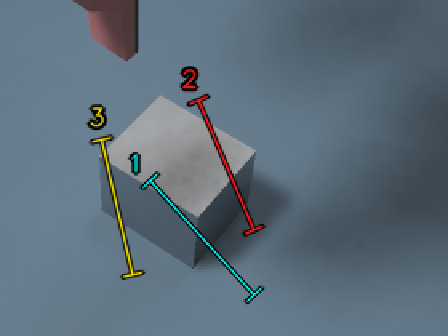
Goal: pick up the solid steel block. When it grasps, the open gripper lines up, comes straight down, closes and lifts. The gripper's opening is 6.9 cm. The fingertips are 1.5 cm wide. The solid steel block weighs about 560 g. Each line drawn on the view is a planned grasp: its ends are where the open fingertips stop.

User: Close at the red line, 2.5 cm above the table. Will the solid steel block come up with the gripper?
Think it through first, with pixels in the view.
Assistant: Open fingertips: [198, 100] and [253, 230]
Way in: clear.
The fingers overlap it by 1.3 cm from their tips.
They meet a corner or a slope.
That's too steep for friction to hold.
Answer: No
